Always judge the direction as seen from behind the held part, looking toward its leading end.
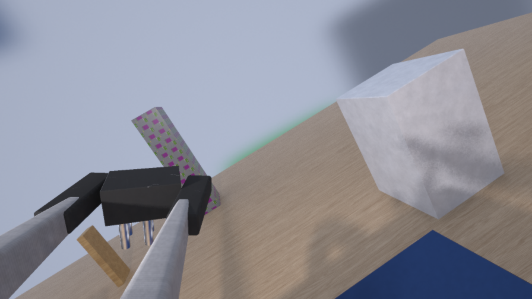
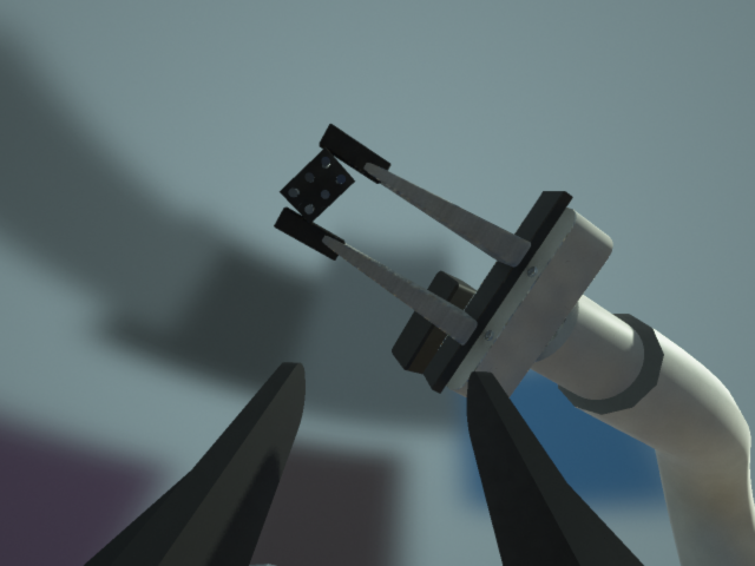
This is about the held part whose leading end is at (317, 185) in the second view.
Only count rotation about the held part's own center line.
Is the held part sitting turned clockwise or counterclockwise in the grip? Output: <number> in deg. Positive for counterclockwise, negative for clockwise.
+17
